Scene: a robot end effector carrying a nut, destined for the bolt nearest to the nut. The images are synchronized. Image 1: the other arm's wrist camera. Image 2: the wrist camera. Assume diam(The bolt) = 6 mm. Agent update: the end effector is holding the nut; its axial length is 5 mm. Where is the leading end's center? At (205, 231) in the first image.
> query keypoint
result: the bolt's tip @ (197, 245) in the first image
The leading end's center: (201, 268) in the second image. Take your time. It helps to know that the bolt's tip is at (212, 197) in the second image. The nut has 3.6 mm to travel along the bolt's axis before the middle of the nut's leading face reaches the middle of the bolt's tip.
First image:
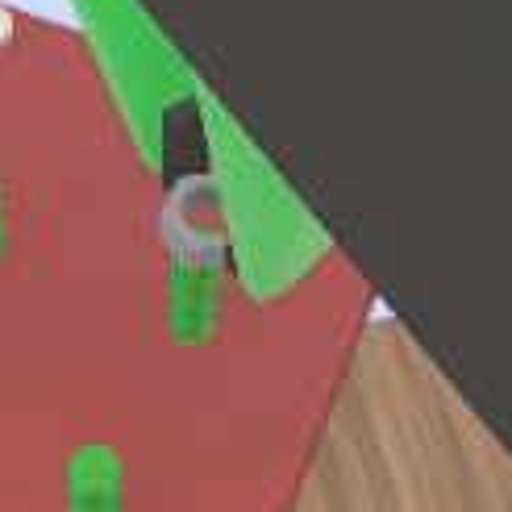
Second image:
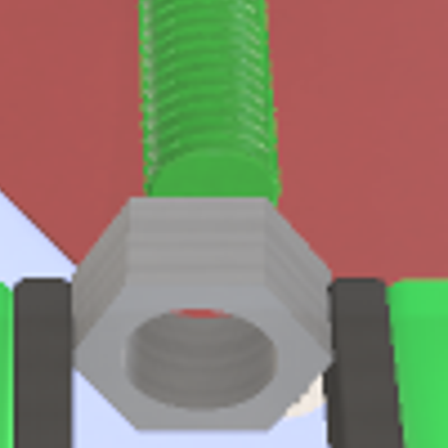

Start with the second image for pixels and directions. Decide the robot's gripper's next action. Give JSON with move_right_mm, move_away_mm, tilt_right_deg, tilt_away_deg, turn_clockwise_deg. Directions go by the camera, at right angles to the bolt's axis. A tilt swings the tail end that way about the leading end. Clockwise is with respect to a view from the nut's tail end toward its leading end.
{"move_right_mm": 0.6, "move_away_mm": -0.5, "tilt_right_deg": 3, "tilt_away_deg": 0, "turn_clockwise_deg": 0}

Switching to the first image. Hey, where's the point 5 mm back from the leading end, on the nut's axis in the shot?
(208, 210)

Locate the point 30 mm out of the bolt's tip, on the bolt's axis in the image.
(207, 100)

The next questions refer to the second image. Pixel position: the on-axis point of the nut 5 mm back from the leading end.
(199, 358)

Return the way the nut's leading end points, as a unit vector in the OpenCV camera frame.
[0.06, -0.72, 0.69]

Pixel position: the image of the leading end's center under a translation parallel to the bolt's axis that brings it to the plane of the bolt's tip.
(198, 206)

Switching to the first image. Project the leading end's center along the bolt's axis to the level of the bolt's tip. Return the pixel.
(204, 247)

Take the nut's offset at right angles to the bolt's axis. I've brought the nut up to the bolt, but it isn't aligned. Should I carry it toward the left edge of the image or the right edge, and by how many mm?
The left edge, 1 mm

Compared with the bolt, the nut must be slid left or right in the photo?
Left
